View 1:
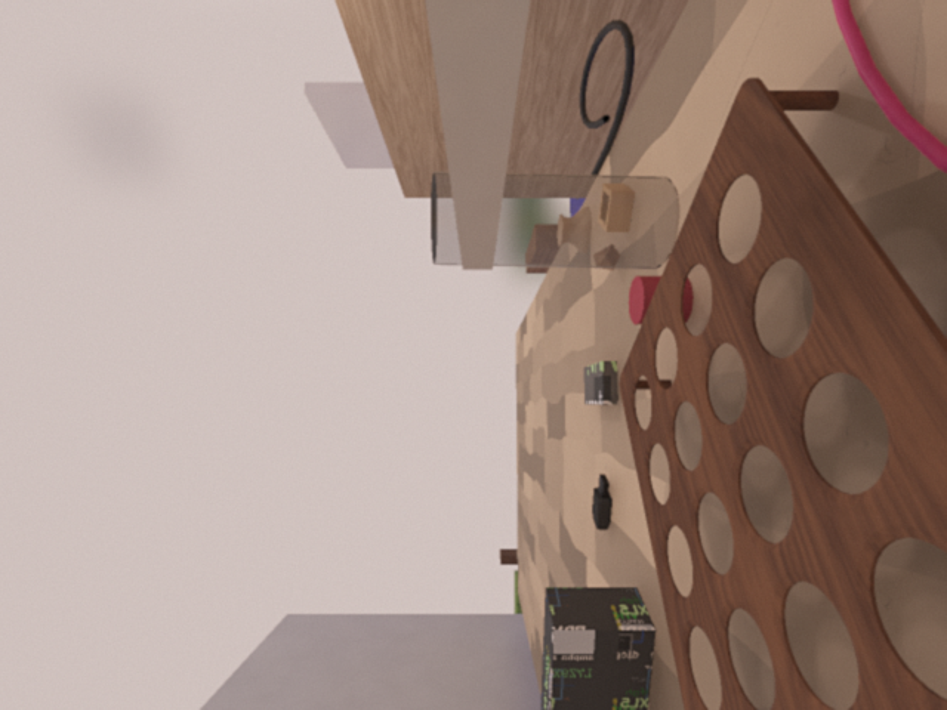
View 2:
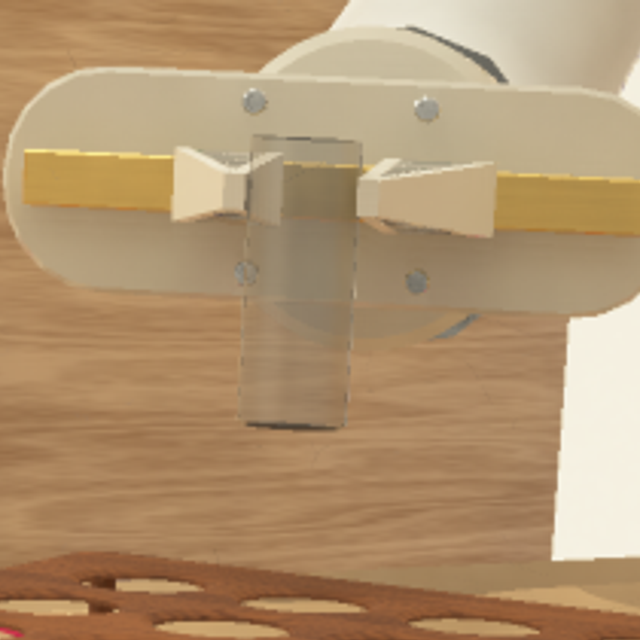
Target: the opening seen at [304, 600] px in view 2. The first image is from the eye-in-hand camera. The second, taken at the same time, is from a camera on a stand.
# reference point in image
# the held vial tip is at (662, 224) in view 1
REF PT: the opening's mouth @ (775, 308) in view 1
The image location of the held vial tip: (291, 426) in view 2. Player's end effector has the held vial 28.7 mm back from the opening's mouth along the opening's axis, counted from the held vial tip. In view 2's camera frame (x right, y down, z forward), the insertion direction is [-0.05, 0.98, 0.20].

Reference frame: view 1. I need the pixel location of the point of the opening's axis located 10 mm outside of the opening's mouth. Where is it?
(733, 308)
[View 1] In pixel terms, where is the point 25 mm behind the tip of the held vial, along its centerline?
(551, 221)
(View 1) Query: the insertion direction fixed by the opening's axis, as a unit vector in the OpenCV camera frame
[1.00, 0.00, 0.00]
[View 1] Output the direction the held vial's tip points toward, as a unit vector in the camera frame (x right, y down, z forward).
[1.00, 0.02, 0.01]
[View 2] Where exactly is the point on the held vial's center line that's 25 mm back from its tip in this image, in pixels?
(299, 287)
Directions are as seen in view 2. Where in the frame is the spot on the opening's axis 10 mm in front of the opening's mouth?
(307, 544)
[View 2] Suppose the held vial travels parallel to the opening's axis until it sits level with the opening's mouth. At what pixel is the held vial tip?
(283, 583)
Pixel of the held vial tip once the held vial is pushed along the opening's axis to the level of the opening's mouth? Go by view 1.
(791, 223)
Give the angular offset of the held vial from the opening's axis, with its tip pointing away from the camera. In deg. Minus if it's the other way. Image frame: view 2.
-1.2
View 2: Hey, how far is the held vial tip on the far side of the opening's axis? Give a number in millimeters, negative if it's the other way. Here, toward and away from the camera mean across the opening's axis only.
+18.9
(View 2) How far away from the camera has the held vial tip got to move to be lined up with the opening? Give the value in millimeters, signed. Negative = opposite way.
-18.9
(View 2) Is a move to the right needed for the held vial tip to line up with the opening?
Yes
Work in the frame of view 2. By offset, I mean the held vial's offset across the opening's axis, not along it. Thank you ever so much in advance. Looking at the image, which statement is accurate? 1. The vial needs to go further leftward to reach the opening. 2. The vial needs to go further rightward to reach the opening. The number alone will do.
2
